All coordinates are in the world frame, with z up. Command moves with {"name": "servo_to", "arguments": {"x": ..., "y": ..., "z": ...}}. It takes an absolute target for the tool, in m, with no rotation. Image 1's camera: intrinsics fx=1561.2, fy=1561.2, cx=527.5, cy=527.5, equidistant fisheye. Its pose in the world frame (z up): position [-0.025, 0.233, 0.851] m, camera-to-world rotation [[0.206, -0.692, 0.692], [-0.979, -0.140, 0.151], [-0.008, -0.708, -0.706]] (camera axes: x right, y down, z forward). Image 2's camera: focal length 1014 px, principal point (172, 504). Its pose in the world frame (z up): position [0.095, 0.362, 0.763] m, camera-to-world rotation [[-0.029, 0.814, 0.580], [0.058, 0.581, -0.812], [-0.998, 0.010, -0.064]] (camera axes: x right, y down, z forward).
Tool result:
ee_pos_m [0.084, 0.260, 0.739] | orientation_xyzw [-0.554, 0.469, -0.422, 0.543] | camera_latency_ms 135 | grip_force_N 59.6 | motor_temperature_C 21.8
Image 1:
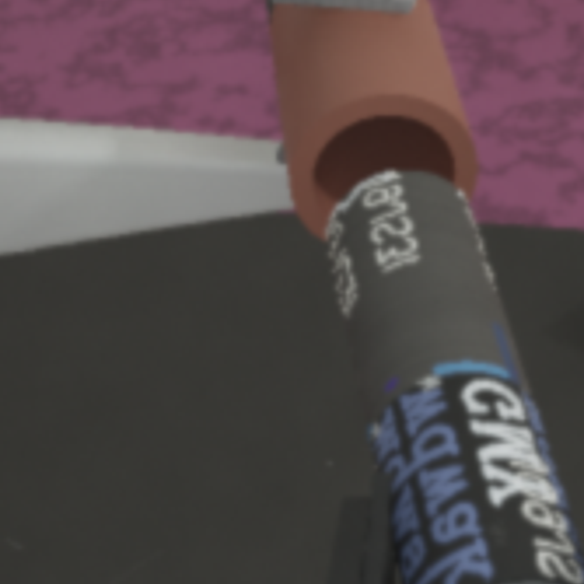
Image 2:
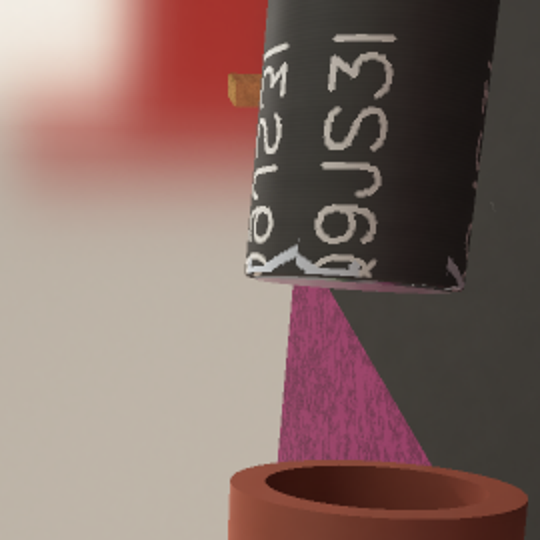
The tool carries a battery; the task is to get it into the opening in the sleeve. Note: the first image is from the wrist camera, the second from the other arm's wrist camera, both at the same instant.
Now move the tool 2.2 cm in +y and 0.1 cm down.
{"name": "servo_to", "arguments": {"x": 0.084, "y": 0.282, "z": 0.738}}
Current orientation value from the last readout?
[-0.554, 0.469, -0.422, 0.543]
